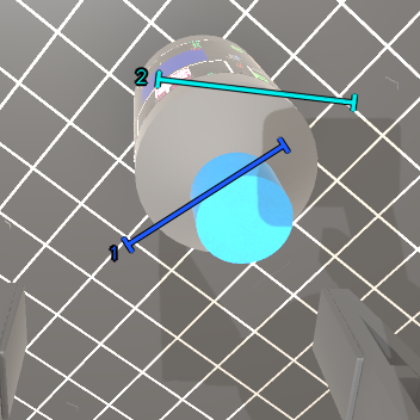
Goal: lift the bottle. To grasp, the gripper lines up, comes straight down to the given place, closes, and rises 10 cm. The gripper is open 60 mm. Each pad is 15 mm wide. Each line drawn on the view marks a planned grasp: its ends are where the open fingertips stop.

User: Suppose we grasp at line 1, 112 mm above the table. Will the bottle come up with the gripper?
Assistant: Yes
